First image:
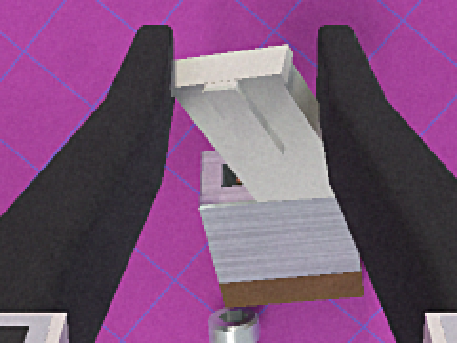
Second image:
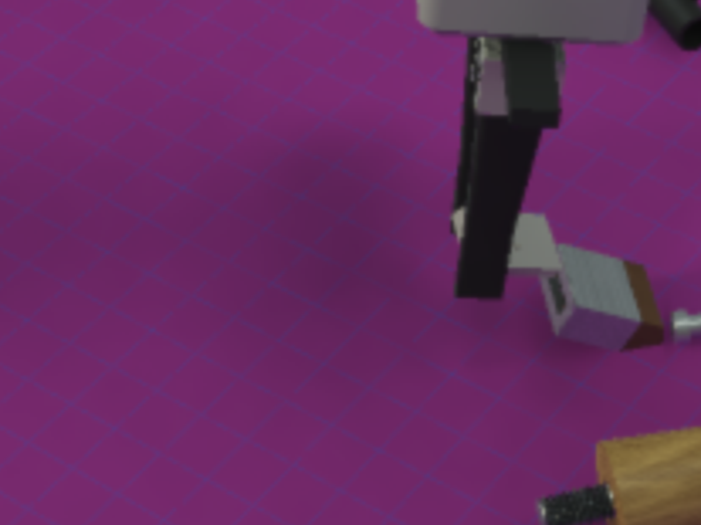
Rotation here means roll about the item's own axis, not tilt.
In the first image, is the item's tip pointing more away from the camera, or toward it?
away

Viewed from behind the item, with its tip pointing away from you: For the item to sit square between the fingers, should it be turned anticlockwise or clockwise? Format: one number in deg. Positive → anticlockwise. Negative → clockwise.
14
